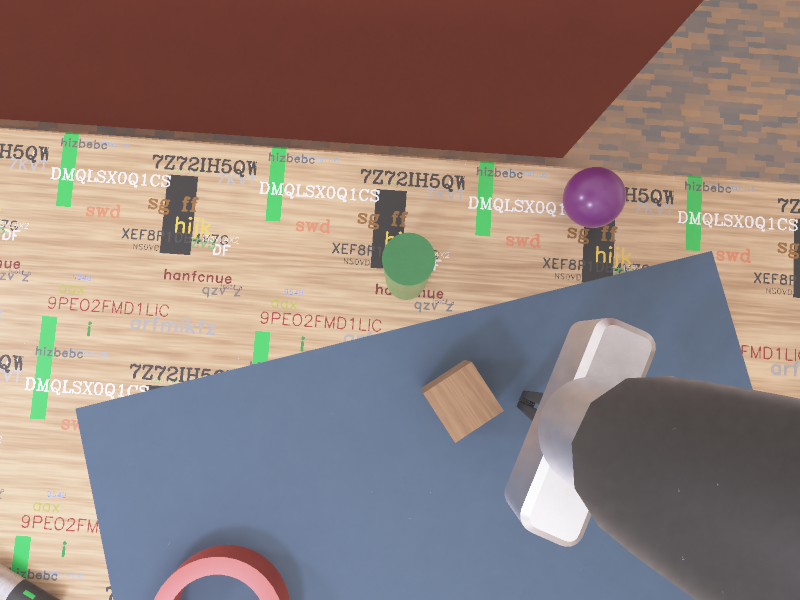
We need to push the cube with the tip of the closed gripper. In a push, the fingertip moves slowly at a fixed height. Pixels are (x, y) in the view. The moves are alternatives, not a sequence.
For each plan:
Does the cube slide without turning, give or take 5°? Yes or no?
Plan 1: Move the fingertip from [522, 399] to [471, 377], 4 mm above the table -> No
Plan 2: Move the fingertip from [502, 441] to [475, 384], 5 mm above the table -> No
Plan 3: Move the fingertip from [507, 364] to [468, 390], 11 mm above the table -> Yes
